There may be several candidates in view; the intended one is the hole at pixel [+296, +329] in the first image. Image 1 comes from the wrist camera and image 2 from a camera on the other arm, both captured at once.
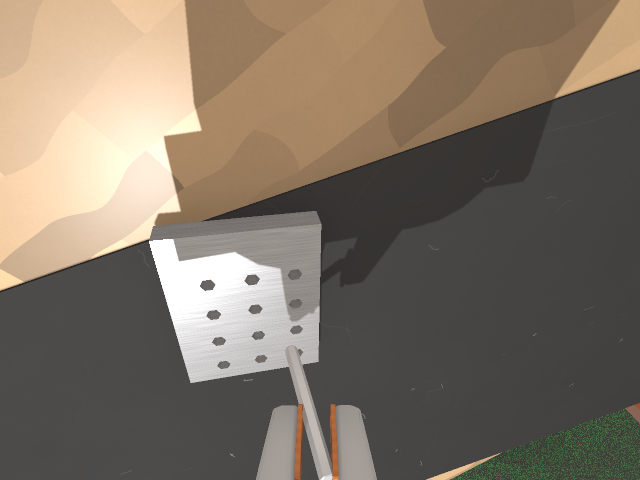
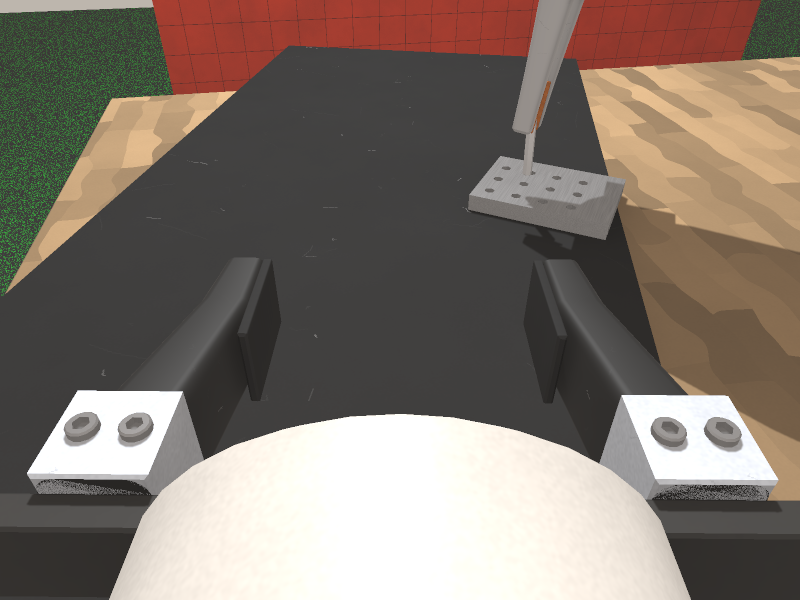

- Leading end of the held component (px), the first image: (290, 348)
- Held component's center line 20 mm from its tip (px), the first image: (306, 404)
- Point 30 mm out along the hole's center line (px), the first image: (312, 408)
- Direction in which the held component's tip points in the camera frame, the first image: [-0.28, -0.57, 0.77]
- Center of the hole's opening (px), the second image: (515, 195)
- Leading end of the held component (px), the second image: (527, 173)
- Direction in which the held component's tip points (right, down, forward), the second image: [0.06, 0.75, 0.66]
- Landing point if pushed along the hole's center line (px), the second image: (524, 194)
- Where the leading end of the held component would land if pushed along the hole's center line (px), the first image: (286, 325)
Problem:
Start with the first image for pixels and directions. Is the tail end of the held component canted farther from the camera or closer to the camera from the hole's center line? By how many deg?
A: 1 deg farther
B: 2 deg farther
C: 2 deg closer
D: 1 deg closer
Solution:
B
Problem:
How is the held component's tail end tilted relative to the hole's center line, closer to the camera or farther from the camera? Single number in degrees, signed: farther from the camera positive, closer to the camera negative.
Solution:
2
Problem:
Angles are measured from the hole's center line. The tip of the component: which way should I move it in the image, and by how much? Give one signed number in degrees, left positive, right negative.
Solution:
-4°
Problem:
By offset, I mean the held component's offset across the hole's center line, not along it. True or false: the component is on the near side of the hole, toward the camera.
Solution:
True
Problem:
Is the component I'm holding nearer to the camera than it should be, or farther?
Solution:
It's nearer than it should be.
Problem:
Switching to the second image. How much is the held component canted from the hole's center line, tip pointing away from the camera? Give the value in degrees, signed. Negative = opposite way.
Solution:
4
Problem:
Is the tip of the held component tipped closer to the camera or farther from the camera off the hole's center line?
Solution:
Farther
